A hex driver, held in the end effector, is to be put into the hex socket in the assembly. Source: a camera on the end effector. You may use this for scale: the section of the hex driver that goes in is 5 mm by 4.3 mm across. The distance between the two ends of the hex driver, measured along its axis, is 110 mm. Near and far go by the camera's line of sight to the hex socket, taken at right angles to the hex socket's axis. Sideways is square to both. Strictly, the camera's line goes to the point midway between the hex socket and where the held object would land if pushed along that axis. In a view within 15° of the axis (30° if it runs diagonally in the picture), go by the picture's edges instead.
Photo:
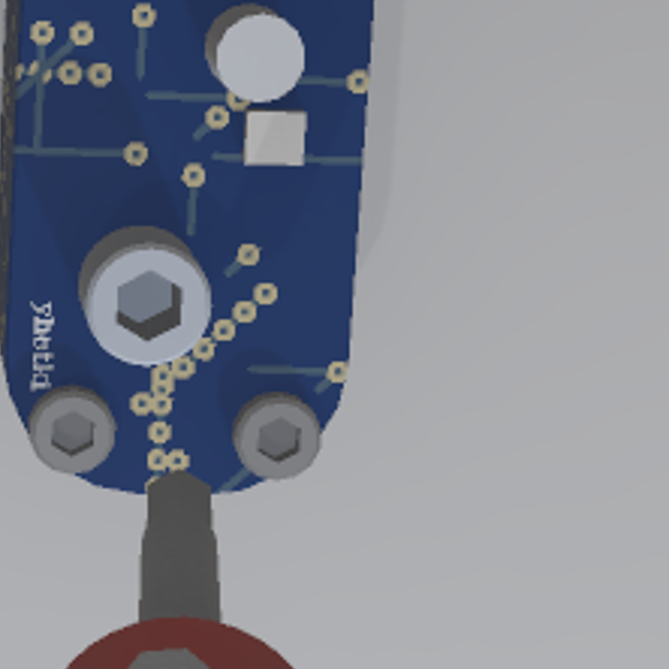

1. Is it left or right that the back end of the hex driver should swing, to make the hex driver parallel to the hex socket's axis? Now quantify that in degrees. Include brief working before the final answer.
Tip at [178, 500]
30 mm back along its center line: [180, 654]
If it were straight, that would be at [240, 655]
The difference has a component of 54.6 px left
At about 17.01 px/mm, that's 54.6 / 17.01 = 3.2 mm
Its back end leans asin(3.2 / 30) = 6° that way, so its tip points right
So: Right, 6 degrees
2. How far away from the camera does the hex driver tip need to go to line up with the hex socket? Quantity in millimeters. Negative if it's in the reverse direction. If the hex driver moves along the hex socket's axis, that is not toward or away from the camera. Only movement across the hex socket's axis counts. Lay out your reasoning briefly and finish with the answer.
Tip at [178, 500], hex socket at [149, 305]
Gap along the axis ≈ 17.7 mm
Pushed straight in, it lands at [150, 431]
Its miss has a component of 116.0 px away from the camera
Scale that way ≈ 12.66 px/mm
Offset = 116.0 / 12.66 = 9.2 mm
So: -9.2
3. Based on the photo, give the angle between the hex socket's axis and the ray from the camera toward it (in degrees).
15 degrees
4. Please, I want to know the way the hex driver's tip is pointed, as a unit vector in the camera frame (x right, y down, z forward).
[0.12, -0.19, 0.97]
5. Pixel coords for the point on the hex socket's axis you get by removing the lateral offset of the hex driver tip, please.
[177, 364]
